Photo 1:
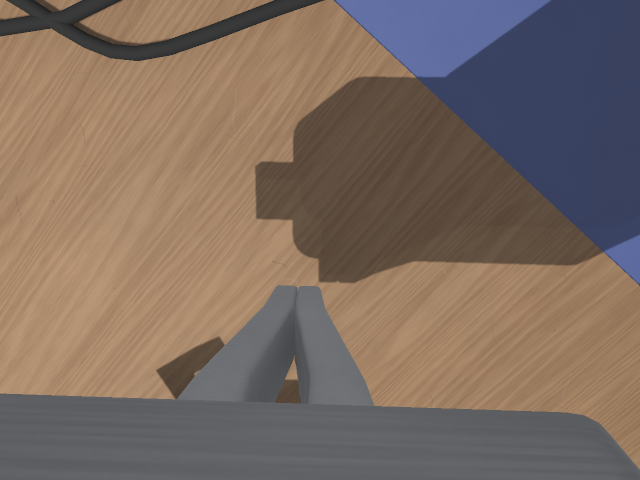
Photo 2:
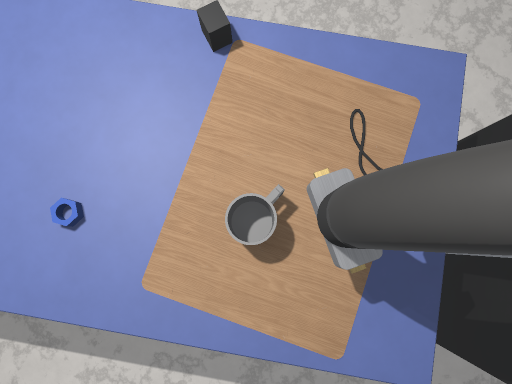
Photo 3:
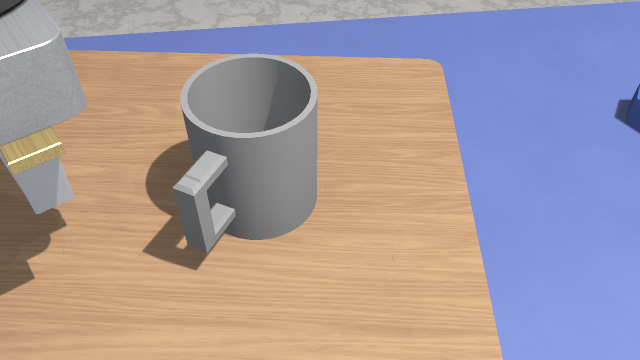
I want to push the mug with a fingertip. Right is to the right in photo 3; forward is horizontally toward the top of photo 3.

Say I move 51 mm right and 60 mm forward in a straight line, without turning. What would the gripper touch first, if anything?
Nothing
